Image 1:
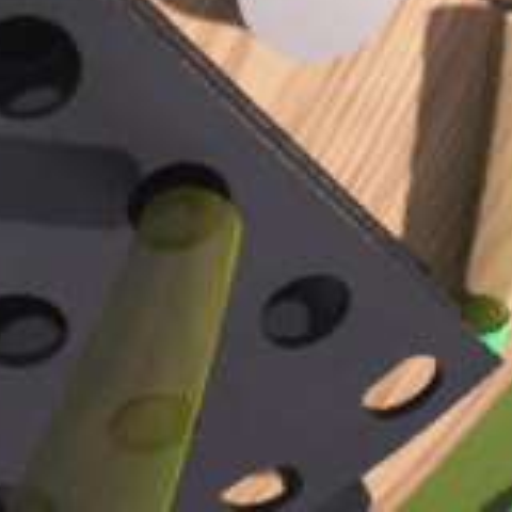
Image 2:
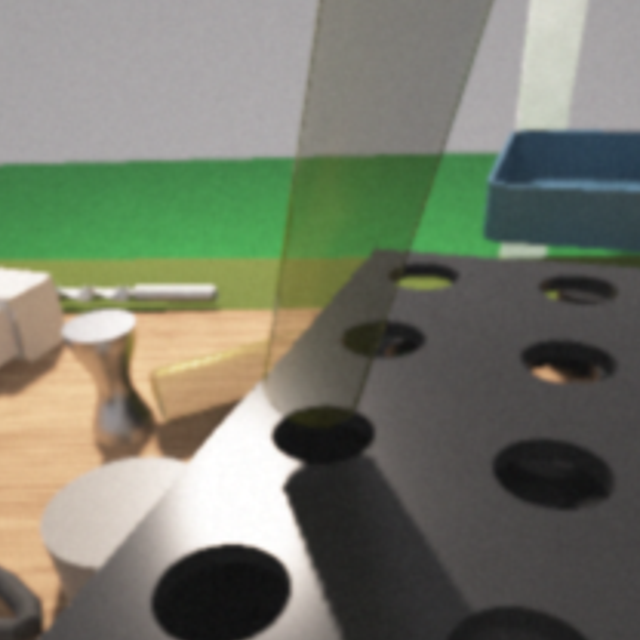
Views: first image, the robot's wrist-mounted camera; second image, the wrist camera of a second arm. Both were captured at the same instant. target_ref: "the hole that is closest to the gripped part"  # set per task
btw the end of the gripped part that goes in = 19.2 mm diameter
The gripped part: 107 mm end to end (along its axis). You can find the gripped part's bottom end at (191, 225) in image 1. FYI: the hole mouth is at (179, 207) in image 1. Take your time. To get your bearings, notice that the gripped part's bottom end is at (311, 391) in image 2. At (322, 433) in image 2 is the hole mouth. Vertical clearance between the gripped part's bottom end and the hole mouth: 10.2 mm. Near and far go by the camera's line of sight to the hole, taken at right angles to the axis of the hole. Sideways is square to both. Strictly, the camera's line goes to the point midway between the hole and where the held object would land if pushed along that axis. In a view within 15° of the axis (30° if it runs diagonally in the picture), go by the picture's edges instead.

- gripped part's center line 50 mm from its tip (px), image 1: (129, 406)
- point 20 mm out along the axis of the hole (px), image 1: (199, 260)
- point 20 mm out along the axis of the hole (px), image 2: (318, 343)
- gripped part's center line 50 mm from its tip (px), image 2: (371, 140)
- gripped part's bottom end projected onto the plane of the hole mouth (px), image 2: (313, 434)
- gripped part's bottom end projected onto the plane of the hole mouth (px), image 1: (181, 200)
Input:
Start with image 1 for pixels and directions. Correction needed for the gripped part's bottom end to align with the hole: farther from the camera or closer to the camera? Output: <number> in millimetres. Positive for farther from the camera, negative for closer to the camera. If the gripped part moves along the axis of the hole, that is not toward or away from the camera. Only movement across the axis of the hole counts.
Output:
2
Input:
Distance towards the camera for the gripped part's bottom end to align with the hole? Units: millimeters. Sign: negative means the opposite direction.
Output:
-2
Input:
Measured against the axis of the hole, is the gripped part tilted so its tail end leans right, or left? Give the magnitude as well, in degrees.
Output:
left, 21 degrees
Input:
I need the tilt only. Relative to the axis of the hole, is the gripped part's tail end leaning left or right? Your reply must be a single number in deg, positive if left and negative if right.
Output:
21
